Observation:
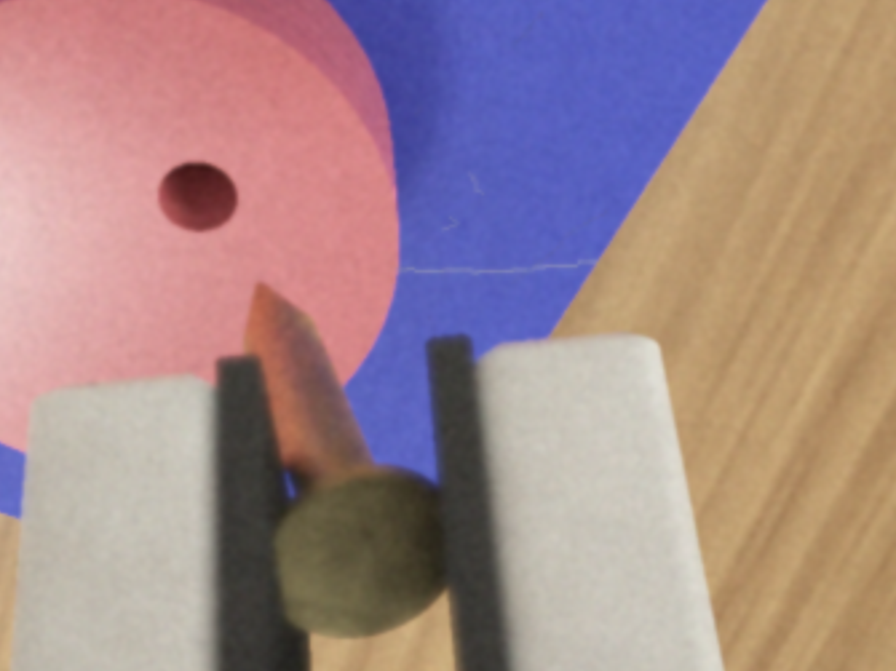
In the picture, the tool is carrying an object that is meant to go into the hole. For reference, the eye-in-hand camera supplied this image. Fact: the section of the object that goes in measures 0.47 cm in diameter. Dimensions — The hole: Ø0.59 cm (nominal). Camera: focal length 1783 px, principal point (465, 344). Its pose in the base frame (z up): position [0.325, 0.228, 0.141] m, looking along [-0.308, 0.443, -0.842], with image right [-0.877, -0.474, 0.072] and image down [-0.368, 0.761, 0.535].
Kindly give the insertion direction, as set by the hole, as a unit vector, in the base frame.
[0.00, 0.00, -1.00]

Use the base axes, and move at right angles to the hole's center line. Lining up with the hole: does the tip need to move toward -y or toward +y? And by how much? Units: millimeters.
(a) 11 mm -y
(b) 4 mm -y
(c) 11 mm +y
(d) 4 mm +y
d

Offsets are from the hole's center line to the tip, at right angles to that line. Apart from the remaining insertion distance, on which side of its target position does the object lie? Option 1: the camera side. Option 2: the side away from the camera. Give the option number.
1

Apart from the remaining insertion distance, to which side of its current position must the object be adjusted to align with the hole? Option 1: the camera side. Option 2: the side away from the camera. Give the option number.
2

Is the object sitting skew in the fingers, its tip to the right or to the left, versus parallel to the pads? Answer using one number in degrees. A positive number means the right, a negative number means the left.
-12.0

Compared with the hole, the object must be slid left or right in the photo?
Left

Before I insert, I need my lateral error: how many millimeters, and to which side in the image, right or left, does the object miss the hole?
5 mm, right

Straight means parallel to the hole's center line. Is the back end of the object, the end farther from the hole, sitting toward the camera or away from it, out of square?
Toward the camera

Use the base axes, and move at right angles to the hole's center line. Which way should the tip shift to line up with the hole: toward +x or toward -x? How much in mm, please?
3 mm +x

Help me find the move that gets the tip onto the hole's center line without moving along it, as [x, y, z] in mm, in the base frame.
[3.5, 4.3, 0.0]

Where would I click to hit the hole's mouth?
(197, 197)

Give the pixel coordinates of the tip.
(260, 286)

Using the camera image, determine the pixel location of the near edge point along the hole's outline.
(200, 161)

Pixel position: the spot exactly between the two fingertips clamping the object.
(361, 465)

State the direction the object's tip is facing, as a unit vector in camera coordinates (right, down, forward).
[-0.28, -0.49, 0.82]

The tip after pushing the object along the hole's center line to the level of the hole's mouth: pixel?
(266, 168)

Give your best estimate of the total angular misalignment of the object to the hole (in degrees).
12.0
